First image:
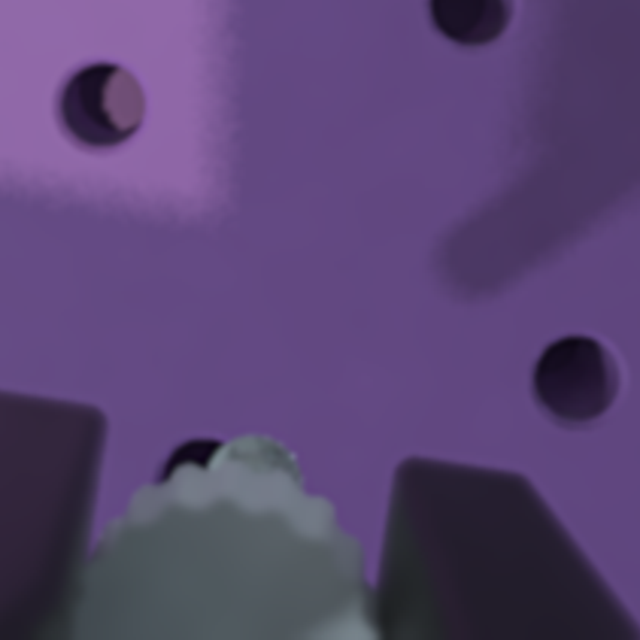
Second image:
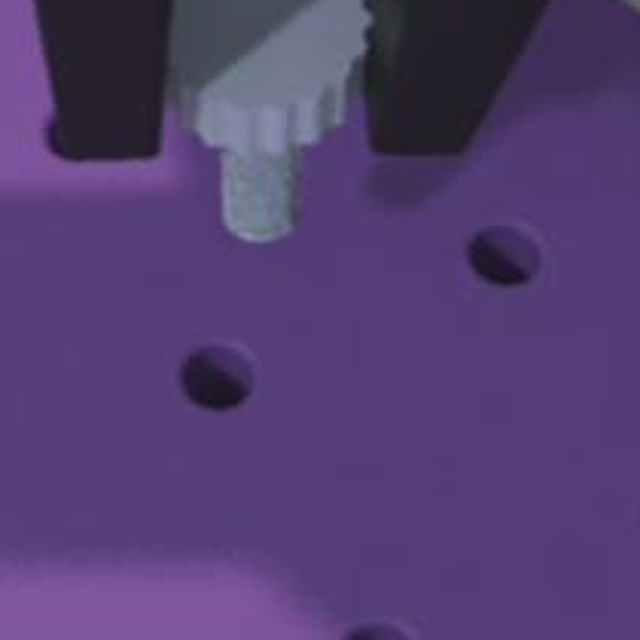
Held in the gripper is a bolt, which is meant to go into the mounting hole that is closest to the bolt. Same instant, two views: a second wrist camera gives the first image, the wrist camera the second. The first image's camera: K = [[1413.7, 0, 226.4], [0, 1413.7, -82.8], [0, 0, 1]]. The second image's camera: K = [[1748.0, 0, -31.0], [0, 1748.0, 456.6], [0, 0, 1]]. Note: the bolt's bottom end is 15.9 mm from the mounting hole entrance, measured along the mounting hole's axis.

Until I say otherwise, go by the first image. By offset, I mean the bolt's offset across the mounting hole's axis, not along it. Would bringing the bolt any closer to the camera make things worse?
Yes
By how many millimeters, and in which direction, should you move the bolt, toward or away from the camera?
5.7 mm away from the camera
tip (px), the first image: (255, 482)
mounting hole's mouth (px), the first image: (204, 483)
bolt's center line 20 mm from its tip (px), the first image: (225, 627)
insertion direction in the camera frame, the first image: [0.01, 0.04, 1.00]
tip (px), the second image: (260, 211)
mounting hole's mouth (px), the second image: (218, 374)
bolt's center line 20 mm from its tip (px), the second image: (261, 53)
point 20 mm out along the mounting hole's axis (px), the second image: (236, 251)
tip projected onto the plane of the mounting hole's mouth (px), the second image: (244, 311)
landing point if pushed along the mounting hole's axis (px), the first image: (251, 404)
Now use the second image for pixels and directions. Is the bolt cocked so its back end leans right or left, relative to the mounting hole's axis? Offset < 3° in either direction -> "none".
left
